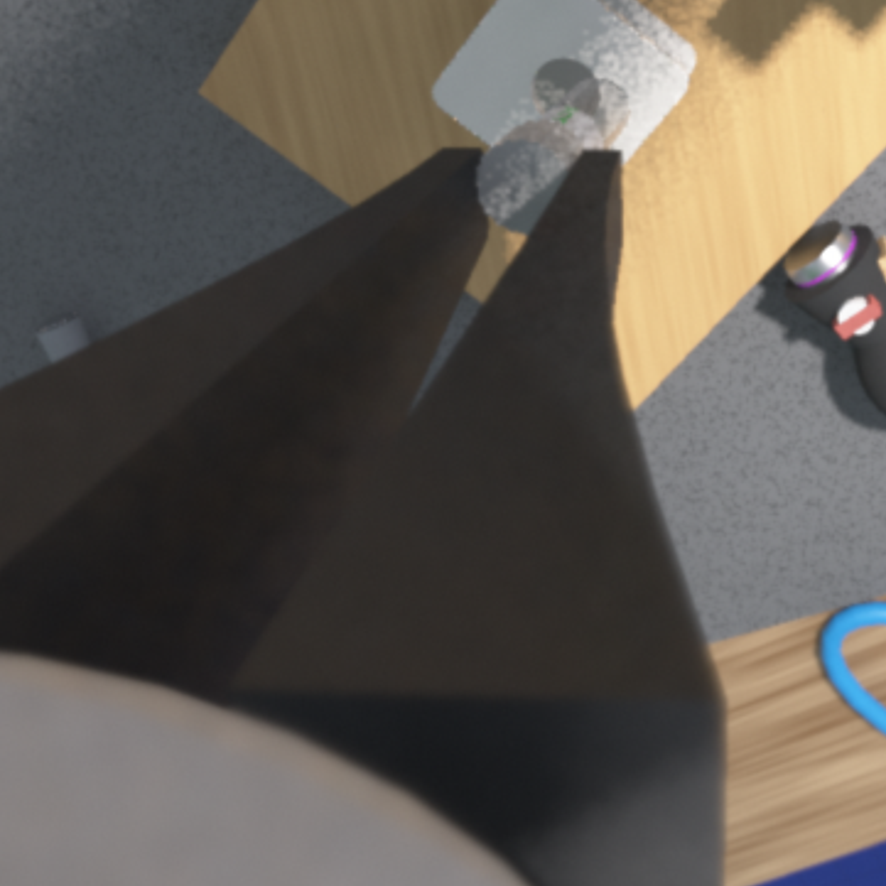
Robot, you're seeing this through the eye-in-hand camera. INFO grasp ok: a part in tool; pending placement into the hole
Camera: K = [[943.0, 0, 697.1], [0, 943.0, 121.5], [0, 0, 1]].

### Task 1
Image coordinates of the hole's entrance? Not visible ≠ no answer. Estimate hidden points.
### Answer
(565, 92)
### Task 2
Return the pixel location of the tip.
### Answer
(599, 107)
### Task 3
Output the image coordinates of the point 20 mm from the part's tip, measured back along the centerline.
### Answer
(570, 139)
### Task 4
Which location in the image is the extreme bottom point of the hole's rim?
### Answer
(566, 126)
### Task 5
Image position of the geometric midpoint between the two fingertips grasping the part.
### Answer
(536, 191)
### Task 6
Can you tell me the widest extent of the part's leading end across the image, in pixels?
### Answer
59
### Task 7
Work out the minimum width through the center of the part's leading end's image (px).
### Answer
53
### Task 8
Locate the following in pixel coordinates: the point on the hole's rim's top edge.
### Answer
(563, 58)
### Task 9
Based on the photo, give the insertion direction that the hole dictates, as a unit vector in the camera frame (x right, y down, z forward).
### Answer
[0.08, -0.30, 0.95]
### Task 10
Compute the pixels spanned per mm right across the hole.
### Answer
4.6
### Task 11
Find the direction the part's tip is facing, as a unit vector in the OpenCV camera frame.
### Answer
[0.17, -0.30, 0.94]
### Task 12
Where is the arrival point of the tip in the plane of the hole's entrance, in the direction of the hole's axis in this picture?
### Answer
(609, 92)
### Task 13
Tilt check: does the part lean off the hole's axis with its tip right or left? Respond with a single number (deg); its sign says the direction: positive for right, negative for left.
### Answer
+6
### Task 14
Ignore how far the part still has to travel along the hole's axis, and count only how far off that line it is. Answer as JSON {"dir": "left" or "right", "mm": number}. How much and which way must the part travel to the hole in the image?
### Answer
{"dir": "left", "mm": 9.6}
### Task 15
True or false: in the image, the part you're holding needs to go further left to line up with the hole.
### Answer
True
